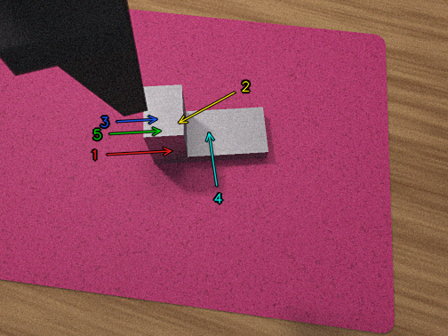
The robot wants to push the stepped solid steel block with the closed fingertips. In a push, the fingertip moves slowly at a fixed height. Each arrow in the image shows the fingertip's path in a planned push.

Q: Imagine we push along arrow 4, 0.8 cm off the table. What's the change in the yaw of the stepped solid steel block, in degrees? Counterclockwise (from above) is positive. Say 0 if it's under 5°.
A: 32
